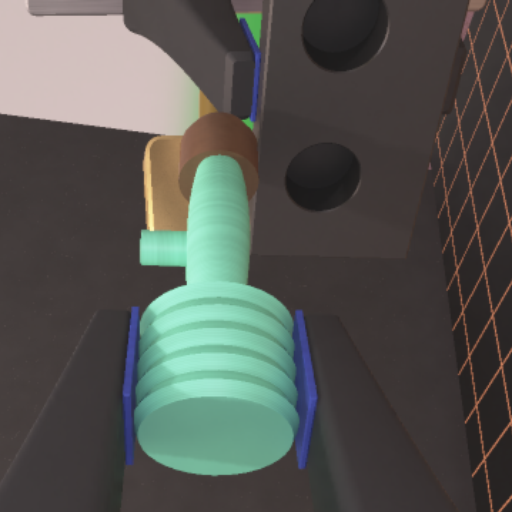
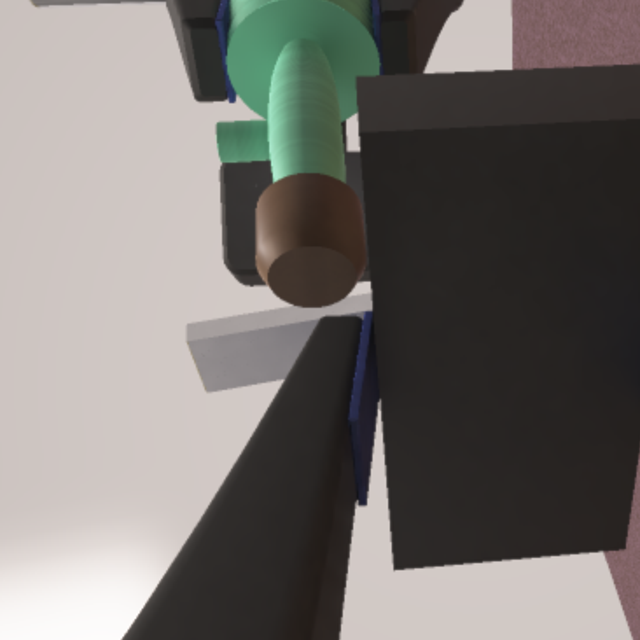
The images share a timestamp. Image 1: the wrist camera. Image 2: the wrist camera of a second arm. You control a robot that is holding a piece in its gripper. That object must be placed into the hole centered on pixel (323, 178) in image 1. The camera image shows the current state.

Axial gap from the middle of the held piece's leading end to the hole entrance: 1.5 mm
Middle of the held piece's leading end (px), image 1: (219, 137)
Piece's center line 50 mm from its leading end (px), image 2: (304, 65)
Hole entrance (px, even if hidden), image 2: (474, 214)
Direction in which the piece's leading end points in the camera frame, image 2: [0.13, 0.78, -0.61]
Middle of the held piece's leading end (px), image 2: (312, 278)
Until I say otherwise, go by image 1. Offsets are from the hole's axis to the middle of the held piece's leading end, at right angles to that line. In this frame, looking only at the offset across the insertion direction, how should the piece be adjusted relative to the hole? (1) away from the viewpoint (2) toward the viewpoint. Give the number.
1
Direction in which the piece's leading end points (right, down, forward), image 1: [0.03, -0.83, 0.56]
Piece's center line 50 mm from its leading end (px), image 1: (216, 336)
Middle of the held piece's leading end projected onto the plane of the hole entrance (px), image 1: (218, 134)
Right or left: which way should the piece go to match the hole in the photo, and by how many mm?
Right, 19.7 mm
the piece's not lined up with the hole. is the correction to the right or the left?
to the right
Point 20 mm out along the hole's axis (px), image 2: (458, 148)
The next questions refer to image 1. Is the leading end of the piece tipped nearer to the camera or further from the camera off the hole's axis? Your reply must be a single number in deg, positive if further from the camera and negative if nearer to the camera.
-13
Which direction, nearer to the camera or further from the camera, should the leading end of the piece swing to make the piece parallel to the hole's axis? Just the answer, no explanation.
Further
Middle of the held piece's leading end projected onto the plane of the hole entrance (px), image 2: (312, 284)
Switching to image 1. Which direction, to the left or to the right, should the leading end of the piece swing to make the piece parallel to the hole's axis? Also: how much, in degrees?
Left, 4°
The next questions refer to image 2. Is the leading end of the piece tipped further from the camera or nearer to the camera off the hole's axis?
Further
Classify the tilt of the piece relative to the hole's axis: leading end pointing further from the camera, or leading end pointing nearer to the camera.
Further
